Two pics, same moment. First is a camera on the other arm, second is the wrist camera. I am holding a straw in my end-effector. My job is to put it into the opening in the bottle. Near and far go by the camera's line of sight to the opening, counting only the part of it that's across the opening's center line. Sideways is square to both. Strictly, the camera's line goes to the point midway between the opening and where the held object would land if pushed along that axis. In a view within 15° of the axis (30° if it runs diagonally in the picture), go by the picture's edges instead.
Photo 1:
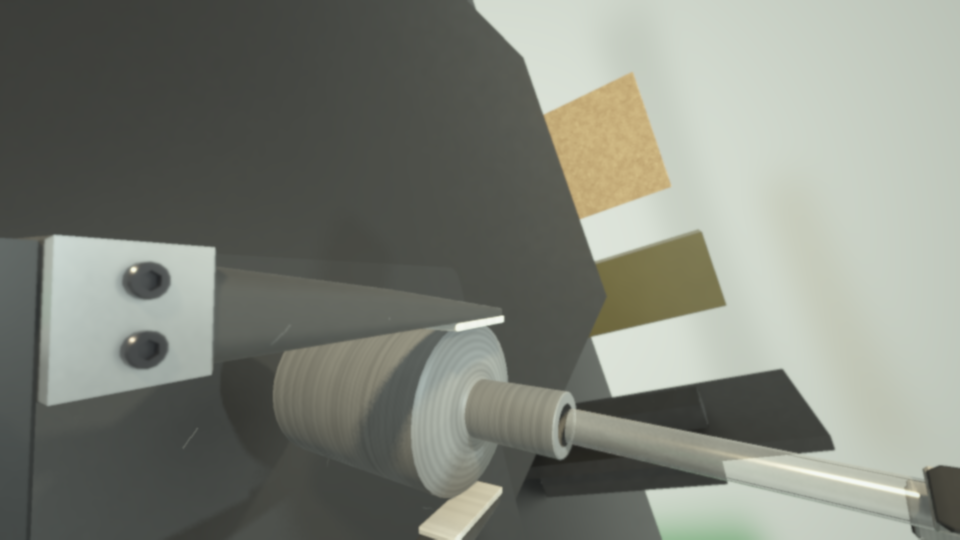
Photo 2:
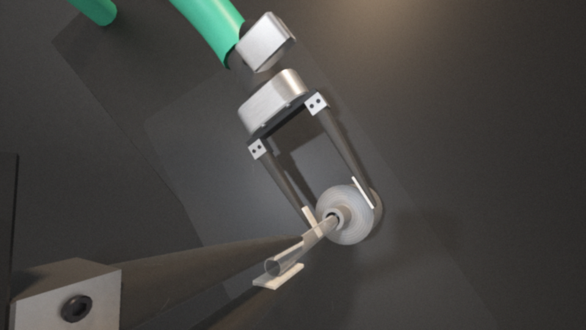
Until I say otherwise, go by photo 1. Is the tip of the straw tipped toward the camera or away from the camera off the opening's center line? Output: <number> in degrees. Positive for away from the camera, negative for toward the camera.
-5
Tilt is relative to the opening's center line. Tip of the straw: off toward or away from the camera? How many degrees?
Toward, 5°
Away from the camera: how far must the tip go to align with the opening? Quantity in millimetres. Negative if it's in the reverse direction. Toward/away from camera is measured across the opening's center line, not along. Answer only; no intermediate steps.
-1.2
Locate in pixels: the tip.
[569, 425]
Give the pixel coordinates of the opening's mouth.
[565, 425]
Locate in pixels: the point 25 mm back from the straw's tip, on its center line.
[656, 444]
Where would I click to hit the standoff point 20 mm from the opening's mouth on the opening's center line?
[633, 438]
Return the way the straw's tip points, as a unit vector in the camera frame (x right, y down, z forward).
[-0.88, -0.04, 0.47]
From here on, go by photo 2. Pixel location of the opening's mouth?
[332, 219]
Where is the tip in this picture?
[332, 221]
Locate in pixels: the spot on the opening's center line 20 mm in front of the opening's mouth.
[325, 223]
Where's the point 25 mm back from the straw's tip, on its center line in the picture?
[323, 228]
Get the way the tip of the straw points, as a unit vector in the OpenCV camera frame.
[0.43, -0.03, 0.90]
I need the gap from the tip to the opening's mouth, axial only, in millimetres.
0.9
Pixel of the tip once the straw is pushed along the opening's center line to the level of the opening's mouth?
[332, 220]
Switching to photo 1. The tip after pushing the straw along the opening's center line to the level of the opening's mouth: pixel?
[567, 425]
